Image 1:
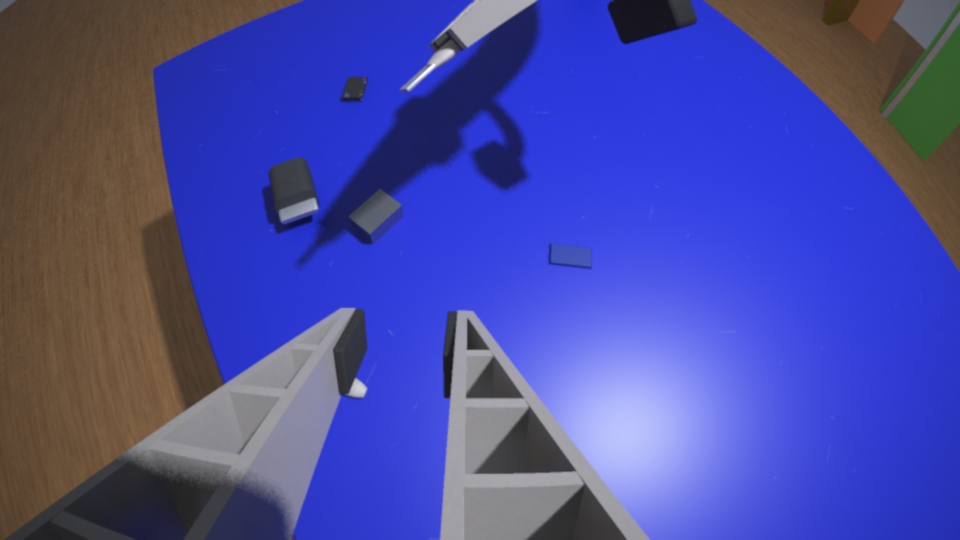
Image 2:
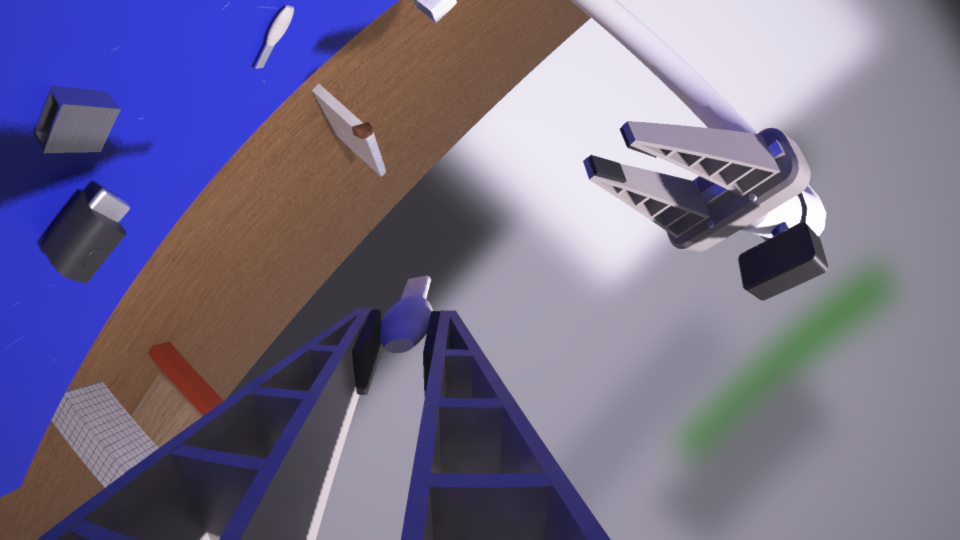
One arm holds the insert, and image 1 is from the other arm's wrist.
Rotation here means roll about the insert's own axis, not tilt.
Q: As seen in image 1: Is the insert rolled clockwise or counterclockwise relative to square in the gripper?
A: Clockwise
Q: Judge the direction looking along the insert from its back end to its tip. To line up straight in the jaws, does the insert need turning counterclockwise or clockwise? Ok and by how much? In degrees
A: 12° clockwise
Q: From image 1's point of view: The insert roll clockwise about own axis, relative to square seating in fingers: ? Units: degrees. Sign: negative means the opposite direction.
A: +12
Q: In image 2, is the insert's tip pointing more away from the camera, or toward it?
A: Away
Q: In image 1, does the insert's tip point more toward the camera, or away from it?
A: Toward
